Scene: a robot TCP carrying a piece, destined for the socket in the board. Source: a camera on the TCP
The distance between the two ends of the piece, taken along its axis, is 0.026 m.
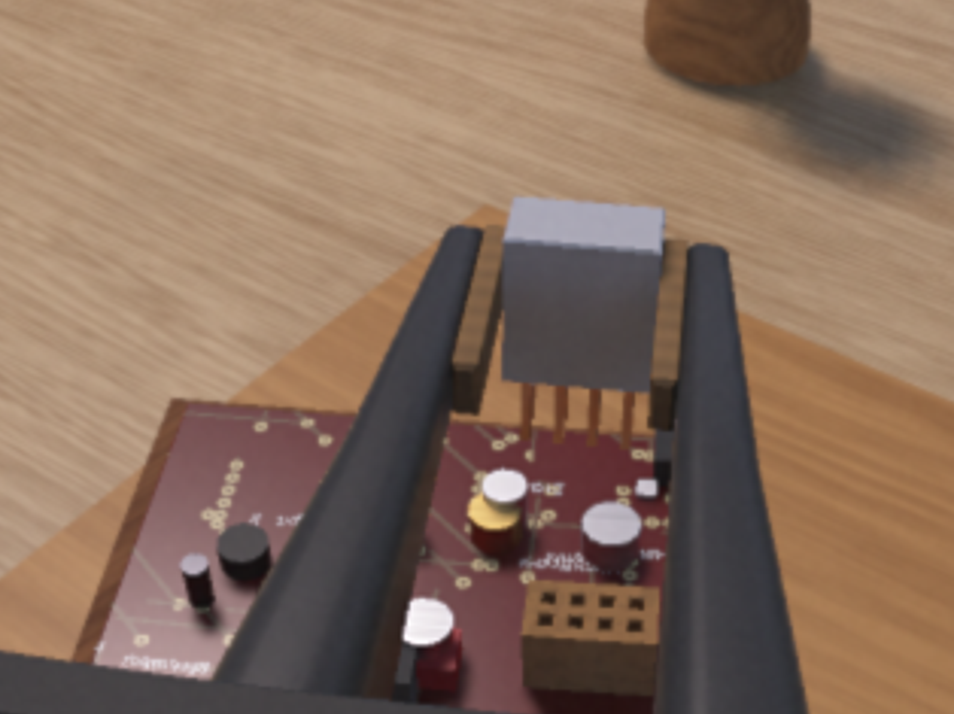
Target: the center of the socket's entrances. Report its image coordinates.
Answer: (591, 611)
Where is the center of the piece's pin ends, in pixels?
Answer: (577, 431)
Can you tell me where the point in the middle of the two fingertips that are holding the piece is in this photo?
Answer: (586, 254)
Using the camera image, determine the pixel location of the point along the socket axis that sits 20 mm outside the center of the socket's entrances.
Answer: (595, 492)
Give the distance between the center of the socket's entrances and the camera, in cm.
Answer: 19.0 cm
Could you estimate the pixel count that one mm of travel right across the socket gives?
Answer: 8.5
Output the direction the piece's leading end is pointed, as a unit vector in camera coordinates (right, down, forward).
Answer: [-0.06, 0.82, 0.57]
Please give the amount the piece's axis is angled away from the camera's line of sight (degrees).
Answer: 50
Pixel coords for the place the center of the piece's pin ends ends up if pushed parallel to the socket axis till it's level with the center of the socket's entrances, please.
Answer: (572, 612)
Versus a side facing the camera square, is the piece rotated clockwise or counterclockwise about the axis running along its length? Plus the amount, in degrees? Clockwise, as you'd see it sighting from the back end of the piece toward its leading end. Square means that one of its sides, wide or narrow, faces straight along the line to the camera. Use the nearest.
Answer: 4 degrees clockwise
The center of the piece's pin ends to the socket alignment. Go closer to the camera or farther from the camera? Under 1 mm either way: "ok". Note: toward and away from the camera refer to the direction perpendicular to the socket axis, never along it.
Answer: ok
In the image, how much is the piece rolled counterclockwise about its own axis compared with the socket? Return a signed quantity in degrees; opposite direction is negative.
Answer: -1
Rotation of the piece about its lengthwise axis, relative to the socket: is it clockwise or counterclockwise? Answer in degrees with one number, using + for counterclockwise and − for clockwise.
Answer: -1
